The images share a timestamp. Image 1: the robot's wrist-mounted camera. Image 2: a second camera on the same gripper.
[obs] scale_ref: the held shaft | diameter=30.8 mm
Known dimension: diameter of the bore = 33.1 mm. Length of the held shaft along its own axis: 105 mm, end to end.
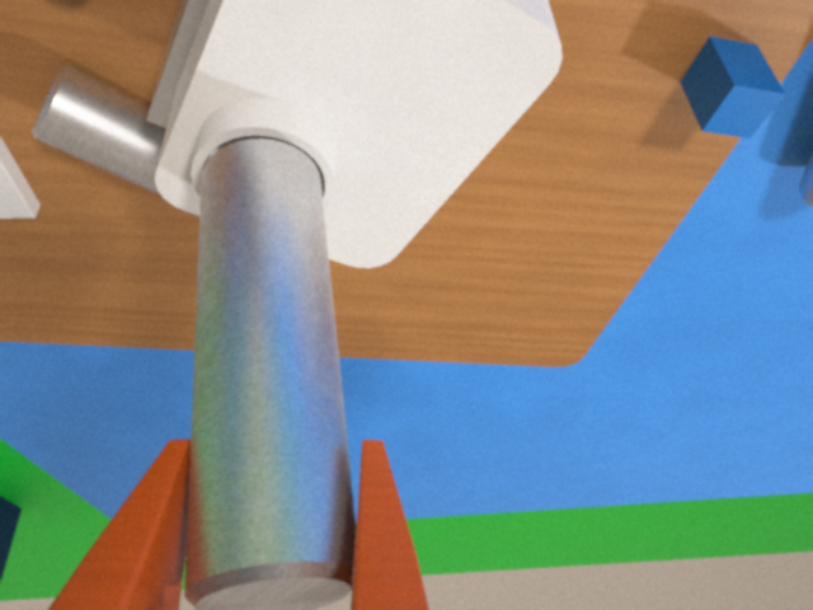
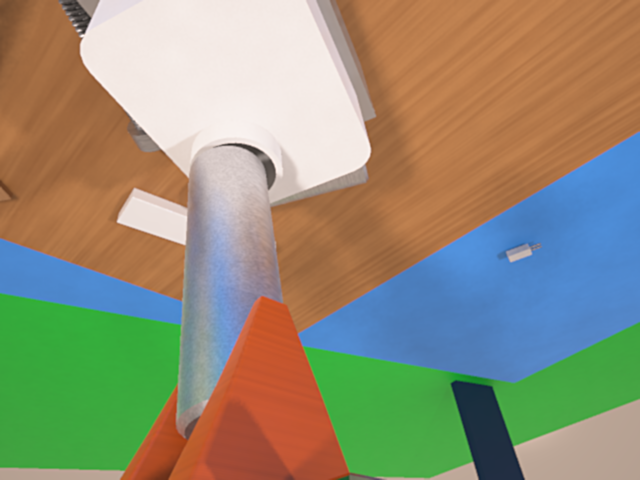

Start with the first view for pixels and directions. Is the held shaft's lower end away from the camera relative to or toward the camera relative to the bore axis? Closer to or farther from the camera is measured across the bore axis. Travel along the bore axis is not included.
toward

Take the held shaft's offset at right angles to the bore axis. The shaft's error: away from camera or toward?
Toward the camera.

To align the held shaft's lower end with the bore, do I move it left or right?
right

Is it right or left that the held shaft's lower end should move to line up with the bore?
right

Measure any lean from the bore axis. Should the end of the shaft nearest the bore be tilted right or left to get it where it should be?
right

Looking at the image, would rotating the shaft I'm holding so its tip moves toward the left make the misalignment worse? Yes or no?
Yes

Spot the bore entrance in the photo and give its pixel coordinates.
(264, 183)

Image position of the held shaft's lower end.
(261, 179)

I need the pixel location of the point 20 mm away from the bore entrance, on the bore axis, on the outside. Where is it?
(258, 239)

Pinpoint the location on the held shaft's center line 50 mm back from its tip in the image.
(266, 337)

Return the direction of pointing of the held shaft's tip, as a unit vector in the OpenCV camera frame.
[-0.14, -0.81, 0.56]

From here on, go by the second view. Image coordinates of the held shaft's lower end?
(228, 174)

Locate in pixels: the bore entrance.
(237, 174)

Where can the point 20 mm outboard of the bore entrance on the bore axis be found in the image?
(236, 208)

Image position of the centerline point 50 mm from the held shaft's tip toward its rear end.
(231, 265)

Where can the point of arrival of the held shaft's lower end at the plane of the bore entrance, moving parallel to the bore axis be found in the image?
(228, 169)

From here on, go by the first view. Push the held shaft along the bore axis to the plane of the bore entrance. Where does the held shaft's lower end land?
(262, 171)

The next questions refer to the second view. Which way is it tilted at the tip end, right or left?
left
